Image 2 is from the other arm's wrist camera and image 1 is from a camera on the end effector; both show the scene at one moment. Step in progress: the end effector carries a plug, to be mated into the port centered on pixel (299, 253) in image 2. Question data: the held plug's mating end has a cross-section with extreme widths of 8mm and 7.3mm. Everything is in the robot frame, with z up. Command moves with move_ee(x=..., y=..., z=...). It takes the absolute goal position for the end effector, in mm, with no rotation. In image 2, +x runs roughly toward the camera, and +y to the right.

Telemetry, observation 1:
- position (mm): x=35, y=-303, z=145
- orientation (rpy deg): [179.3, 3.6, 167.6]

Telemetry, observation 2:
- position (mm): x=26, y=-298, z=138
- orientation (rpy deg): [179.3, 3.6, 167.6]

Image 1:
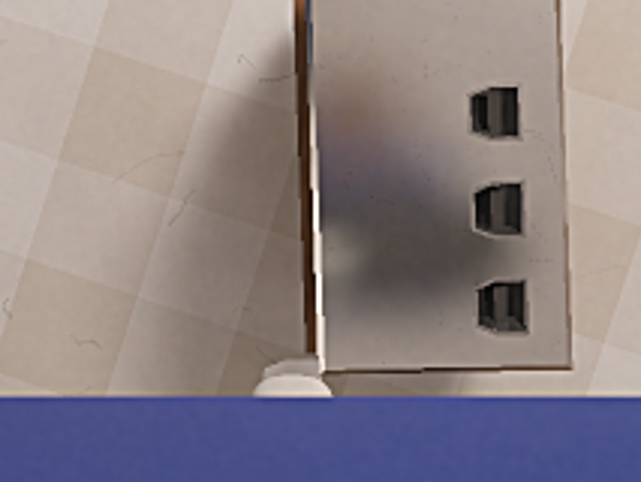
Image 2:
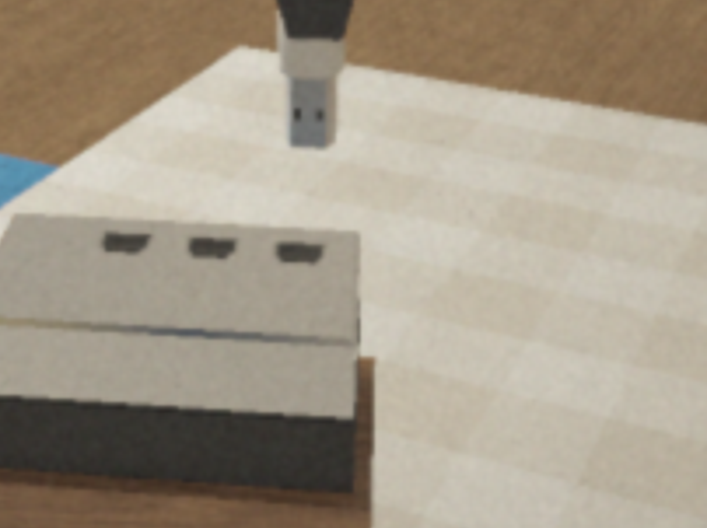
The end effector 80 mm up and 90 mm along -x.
move_ee(x=-64, y=-298, z=218)
